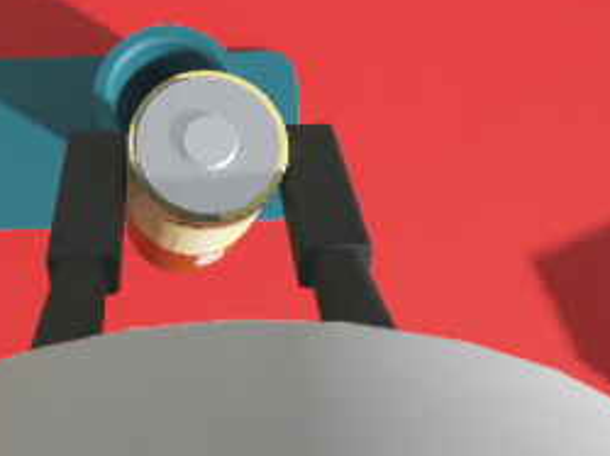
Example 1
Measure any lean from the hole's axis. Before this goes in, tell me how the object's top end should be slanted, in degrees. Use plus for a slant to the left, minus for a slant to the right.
+3°

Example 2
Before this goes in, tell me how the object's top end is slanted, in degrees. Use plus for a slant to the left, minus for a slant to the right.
-3°

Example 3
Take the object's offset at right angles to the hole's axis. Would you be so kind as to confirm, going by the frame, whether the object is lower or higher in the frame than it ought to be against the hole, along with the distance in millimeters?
Lower, 29 mm

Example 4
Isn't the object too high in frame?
No

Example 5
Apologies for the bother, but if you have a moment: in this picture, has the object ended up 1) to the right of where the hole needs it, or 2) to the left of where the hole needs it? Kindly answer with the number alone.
1

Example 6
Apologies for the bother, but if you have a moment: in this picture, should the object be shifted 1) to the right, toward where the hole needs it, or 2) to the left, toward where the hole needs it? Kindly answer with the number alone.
2

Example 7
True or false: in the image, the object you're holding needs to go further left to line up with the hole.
True

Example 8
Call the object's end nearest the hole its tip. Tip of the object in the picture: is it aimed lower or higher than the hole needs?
lower
